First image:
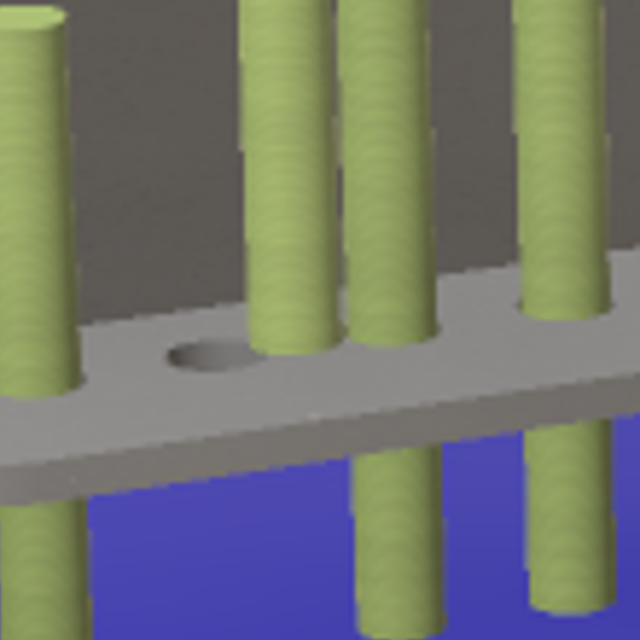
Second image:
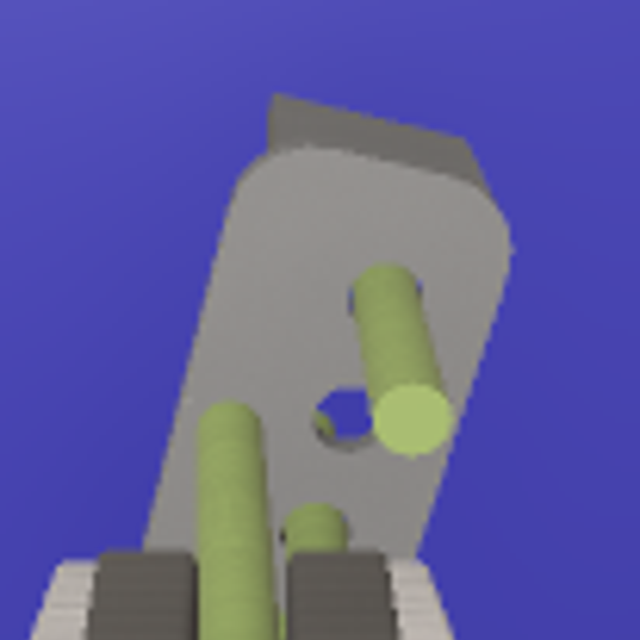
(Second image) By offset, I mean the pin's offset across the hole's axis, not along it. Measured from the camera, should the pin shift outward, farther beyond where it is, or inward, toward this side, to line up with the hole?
Outward
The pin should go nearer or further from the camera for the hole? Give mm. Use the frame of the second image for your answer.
Further, 2 mm.
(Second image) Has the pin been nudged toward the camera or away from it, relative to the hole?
Toward it
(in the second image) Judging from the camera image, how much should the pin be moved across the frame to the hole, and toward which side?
13 mm toward the right
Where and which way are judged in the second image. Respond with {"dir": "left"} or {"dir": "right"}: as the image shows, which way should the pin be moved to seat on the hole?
{"dir": "right"}
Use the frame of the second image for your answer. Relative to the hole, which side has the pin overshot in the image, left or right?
Left
